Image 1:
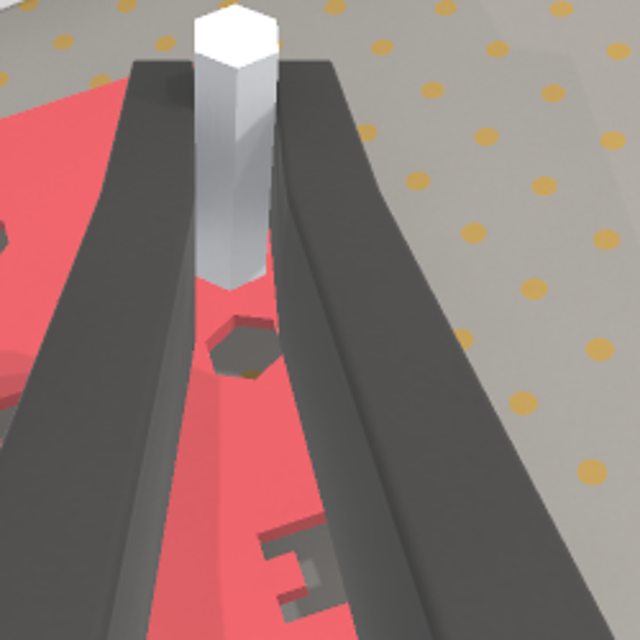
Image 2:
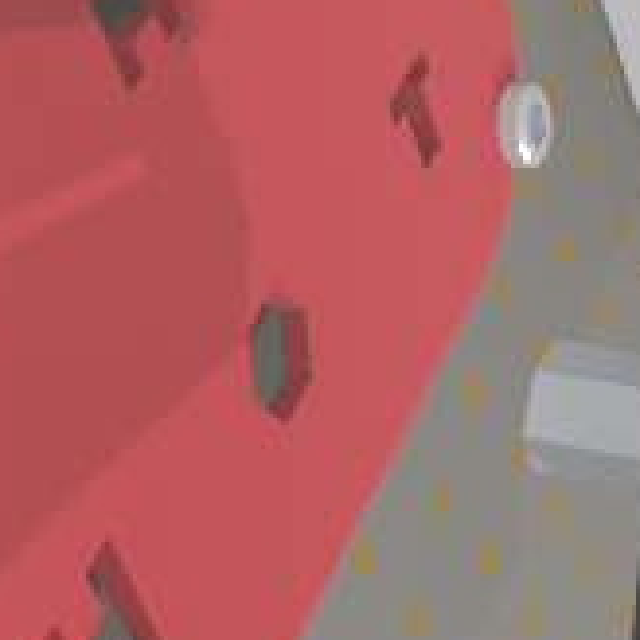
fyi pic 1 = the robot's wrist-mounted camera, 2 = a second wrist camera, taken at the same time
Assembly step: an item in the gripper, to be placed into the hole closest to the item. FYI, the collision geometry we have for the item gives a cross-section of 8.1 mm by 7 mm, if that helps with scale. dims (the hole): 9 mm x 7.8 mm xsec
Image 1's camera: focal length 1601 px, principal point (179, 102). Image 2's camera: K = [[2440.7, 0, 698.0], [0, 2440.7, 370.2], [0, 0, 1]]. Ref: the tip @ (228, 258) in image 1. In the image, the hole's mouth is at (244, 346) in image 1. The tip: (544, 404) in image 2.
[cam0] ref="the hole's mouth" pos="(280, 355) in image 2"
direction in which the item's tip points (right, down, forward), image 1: [0.00, 0.71, 0.70]
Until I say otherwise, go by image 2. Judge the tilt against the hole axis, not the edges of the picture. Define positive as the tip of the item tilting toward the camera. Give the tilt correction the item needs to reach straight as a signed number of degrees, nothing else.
-6.9
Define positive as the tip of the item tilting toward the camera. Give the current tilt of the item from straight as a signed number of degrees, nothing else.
6.9
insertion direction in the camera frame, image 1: [0.20, 0.68, 0.71]
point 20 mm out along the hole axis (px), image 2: (566, 356)
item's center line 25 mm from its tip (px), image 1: (235, 73)
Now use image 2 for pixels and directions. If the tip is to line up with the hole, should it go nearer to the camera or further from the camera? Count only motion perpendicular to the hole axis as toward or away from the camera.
further
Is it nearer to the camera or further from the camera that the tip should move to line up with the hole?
further
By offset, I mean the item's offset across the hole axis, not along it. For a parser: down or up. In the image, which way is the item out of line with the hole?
down
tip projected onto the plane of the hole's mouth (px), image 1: (261, 368)
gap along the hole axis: 19 mm
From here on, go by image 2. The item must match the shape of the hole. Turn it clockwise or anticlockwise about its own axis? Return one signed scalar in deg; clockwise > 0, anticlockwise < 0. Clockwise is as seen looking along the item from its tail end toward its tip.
-13.9
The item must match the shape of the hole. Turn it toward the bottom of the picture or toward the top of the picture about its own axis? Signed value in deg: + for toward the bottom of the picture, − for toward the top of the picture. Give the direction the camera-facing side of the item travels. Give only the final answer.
13.9
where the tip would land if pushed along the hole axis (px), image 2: (264, 401)
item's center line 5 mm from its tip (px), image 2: (622, 419)
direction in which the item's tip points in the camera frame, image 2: [-0.96, -0.17, 0.21]
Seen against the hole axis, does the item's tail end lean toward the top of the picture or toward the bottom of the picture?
down
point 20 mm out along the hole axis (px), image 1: (209, 232)
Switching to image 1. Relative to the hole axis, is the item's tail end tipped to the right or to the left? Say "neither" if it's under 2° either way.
right
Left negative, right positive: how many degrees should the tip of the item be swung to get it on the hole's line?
11.8°
